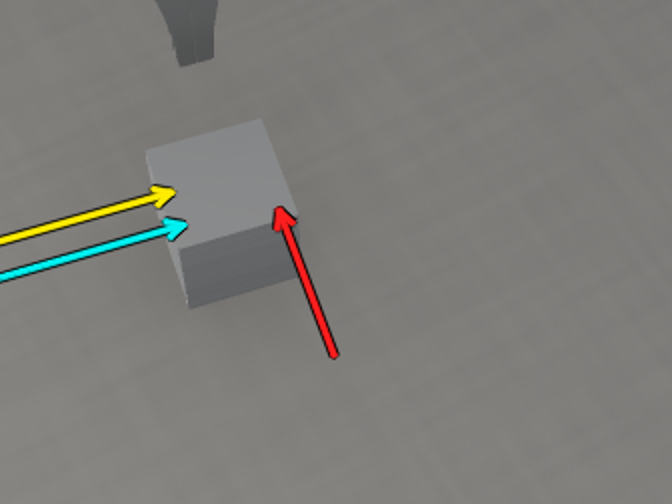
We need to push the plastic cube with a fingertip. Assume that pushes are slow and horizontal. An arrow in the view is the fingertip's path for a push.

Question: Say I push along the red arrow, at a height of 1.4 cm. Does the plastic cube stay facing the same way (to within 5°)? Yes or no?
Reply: No
